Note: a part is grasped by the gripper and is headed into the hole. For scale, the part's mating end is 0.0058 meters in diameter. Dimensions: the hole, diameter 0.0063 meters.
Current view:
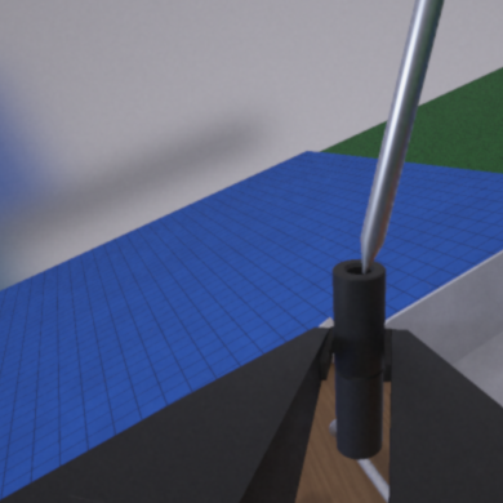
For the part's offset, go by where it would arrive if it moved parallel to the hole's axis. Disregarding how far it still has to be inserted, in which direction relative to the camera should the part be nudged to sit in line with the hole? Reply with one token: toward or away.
away

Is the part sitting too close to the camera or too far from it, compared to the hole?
Too close

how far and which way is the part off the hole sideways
1 mm right

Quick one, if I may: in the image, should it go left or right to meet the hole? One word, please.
left

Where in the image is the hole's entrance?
(359, 268)

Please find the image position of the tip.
(364, 273)

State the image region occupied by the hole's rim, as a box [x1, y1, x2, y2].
[346, 263, 371, 273]

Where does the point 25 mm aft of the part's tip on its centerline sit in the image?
(388, 174)

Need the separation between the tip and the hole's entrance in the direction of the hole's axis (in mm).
0

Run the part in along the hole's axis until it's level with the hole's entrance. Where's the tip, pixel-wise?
(364, 274)
